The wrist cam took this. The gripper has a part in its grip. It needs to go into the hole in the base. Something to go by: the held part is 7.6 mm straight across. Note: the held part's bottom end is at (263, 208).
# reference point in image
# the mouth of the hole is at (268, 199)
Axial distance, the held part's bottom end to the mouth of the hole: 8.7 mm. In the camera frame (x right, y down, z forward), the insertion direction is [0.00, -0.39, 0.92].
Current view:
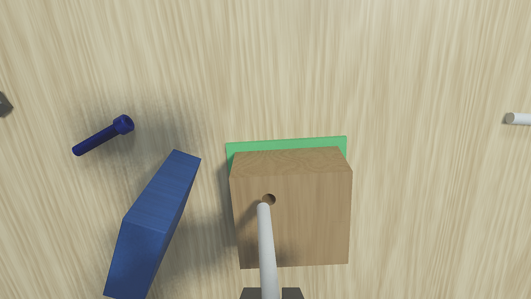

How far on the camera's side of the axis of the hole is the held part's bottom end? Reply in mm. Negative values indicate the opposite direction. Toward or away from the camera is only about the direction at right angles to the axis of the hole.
0
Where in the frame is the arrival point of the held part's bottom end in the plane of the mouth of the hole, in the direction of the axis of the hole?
(263, 200)
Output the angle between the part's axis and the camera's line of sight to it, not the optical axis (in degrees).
34°
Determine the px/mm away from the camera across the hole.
1.4
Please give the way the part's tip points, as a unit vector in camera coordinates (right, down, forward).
[-0.06, -0.39, 0.92]
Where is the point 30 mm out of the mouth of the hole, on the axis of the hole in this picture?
(269, 230)
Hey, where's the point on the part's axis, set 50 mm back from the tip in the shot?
(268, 273)
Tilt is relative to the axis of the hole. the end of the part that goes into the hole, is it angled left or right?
left
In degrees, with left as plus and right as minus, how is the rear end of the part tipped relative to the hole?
-3°
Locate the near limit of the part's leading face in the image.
(263, 202)
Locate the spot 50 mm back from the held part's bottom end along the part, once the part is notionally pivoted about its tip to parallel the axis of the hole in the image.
(262, 272)
